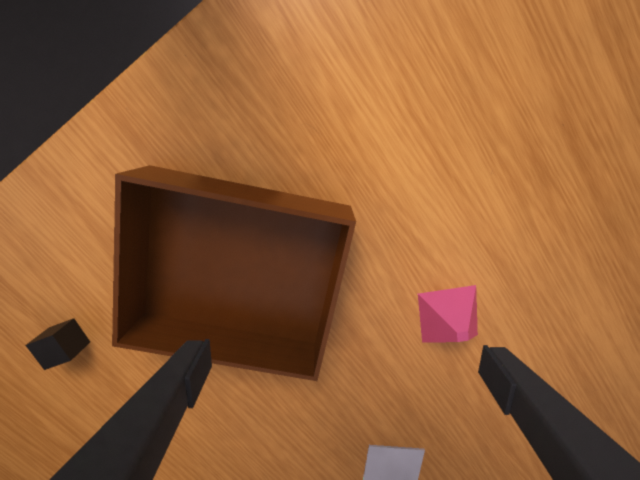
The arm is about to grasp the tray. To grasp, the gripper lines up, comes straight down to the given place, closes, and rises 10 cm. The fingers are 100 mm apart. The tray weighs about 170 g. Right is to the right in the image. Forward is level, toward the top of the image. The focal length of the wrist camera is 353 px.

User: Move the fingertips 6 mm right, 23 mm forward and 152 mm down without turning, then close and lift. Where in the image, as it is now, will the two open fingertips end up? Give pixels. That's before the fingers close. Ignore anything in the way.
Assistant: (275, 202) and (407, 205)

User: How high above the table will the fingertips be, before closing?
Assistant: 31 mm

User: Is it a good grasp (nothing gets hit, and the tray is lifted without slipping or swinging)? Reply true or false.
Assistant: false

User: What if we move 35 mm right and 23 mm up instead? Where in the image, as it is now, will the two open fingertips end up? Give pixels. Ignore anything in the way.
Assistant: (300, 399) and (624, 406)

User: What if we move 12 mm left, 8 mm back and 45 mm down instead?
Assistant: (216, 310) and (416, 315)

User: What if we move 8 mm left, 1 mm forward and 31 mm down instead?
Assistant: (213, 308) and (433, 312)

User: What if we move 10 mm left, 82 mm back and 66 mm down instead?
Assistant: (240, 398) and (400, 402)

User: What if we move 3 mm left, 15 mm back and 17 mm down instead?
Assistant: (218, 357) and (450, 362)
